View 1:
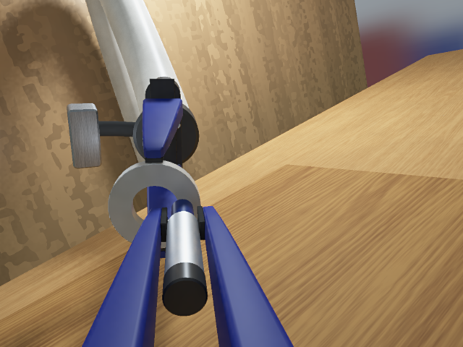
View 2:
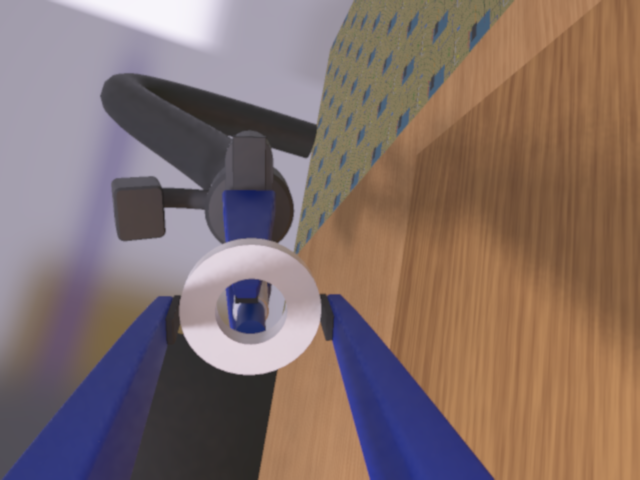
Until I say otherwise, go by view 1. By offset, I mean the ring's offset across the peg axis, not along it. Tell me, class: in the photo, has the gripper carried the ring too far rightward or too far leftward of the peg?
It has carried it too far leftward.
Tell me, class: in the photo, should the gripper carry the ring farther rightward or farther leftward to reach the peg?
It should carry it farther rightward.
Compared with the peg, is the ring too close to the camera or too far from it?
Too far
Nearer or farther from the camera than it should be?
farther
